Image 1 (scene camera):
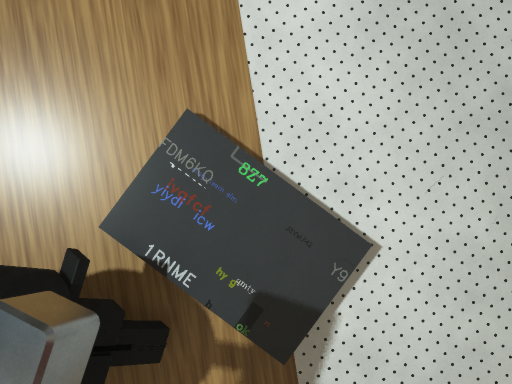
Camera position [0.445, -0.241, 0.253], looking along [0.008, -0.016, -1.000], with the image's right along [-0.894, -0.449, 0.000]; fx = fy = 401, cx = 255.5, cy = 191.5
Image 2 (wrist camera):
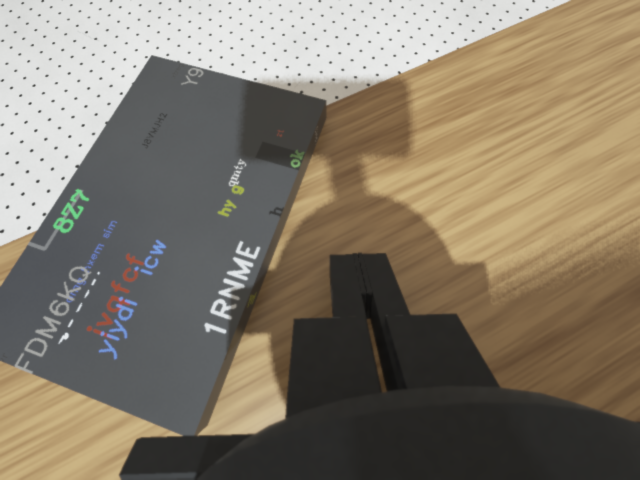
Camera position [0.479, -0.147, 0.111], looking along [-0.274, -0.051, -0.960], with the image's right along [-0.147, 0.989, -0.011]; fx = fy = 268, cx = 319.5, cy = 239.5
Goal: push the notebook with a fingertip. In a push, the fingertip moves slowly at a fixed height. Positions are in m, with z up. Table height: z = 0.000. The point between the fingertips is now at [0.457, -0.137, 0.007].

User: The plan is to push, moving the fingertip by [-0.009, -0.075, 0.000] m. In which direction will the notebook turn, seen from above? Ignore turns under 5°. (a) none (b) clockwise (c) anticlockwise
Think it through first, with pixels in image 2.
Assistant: The push goes from [356, 264] to [180, 218].
In image 2, it goes mostly left.
The center of mass is at [175, 212].
The push's line passes through the center of mass.
Pushing left, through the center of mass, slides it with almost no turn.
Answer: a
